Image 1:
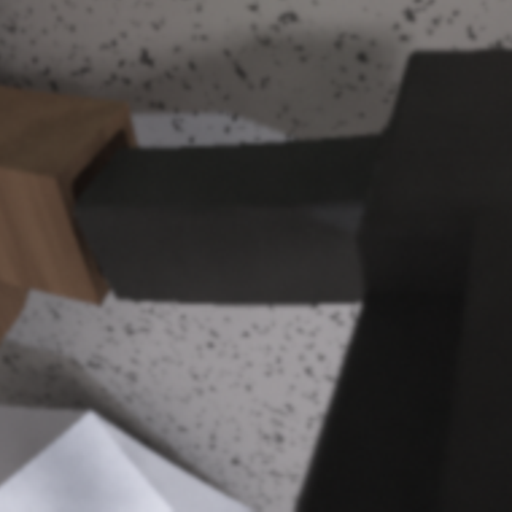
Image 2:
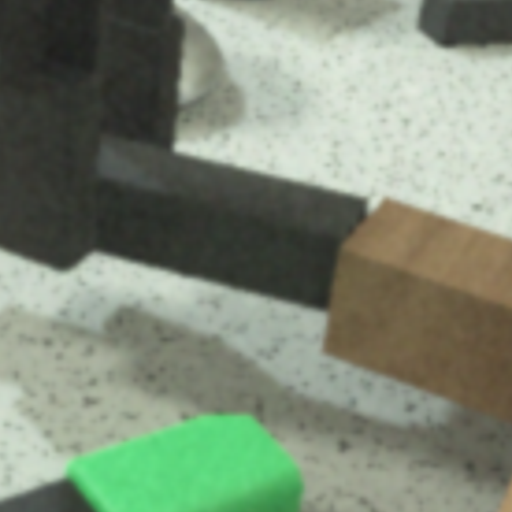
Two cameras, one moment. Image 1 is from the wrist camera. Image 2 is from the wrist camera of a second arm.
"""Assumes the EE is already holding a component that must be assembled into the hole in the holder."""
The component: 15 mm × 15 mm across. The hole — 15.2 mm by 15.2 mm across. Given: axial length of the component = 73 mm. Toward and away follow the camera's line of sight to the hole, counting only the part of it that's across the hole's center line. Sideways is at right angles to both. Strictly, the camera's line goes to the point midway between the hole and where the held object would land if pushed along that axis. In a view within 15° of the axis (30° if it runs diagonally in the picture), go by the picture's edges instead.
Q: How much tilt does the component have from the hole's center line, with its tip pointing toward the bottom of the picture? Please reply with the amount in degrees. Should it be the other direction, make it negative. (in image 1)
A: +6
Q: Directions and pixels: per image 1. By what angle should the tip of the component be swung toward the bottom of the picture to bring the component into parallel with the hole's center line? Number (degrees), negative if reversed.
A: -6
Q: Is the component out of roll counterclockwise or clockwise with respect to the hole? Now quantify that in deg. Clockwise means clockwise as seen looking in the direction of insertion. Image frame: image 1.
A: 0°
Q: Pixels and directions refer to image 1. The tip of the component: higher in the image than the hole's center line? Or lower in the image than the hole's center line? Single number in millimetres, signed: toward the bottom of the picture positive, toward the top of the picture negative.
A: +2.7
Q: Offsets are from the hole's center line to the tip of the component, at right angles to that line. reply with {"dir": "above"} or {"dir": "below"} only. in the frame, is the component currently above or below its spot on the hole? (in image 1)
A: {"dir": "below"}
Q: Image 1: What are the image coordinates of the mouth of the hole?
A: (112, 201)
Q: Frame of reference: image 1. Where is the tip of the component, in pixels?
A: (117, 222)
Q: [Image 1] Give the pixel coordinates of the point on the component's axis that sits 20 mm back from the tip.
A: (258, 223)
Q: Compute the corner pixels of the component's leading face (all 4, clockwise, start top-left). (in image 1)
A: (121, 144), (157, 235), (116, 303), (70, 206)
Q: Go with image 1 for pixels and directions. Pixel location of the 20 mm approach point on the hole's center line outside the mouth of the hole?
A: (254, 219)
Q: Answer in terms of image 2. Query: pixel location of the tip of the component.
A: (352, 256)
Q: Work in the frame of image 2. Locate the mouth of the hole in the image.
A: (353, 273)
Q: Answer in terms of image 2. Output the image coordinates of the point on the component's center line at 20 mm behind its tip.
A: (235, 227)
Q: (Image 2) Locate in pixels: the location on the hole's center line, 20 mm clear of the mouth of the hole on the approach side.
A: (242, 234)
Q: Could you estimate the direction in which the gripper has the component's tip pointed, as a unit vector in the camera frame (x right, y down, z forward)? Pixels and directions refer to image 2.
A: [0.95, 0.25, -0.17]
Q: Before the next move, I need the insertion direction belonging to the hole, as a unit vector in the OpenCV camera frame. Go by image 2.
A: [0.91, 0.33, -0.24]
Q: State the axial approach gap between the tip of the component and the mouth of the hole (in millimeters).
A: 1.2
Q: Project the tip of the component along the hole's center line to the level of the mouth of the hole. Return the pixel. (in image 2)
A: (359, 258)
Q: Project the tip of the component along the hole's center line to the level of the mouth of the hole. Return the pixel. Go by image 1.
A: (109, 221)
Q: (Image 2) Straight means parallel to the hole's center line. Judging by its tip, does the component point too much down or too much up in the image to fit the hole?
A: up
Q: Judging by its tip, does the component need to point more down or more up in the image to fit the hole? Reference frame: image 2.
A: down
